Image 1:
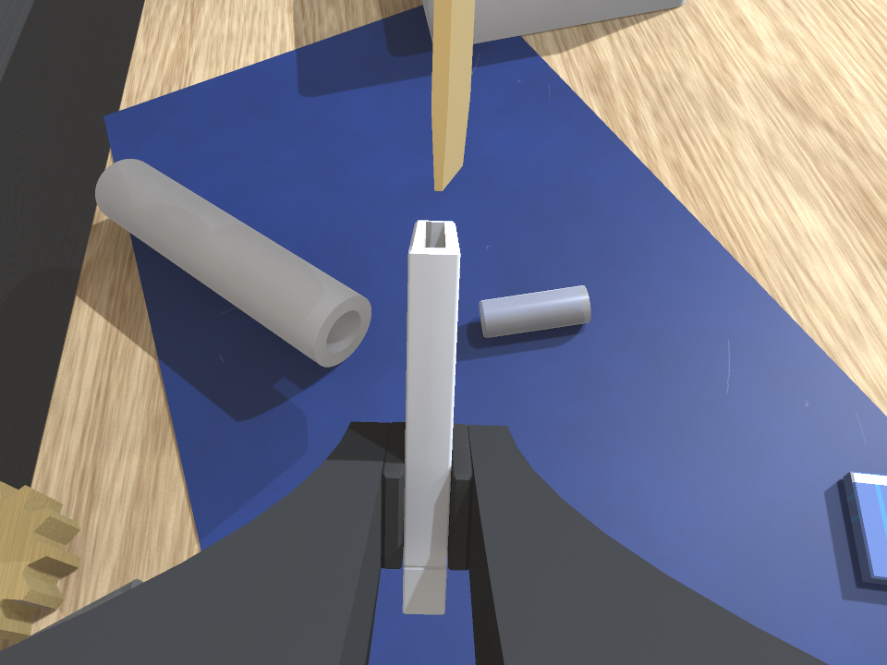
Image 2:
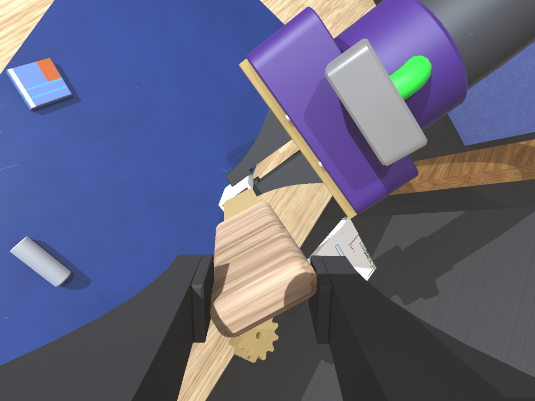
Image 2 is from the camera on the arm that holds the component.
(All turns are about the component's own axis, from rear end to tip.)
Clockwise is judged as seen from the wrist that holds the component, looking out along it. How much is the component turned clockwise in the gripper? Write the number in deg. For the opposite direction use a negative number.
-28.0
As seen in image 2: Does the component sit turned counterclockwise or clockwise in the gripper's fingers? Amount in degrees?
Counterclockwise, 28.0 deg
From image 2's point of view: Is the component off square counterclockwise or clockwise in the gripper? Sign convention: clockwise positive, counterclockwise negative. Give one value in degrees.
-28.0
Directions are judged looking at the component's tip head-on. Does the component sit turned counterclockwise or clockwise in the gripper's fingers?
Clockwise
